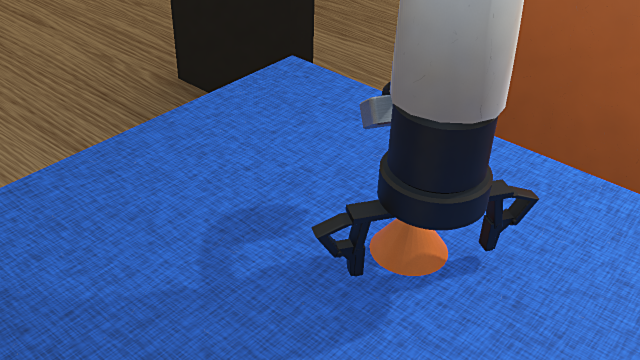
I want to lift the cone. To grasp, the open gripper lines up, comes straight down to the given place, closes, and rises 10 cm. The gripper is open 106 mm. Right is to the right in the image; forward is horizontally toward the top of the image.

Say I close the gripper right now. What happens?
It slips out as the fingers close.
